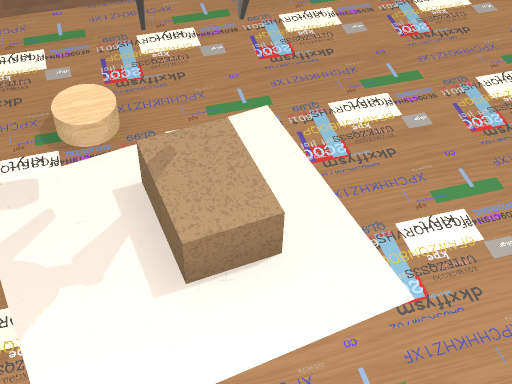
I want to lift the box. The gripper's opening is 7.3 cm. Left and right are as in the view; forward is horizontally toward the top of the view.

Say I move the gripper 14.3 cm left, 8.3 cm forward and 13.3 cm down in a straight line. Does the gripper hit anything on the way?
No.
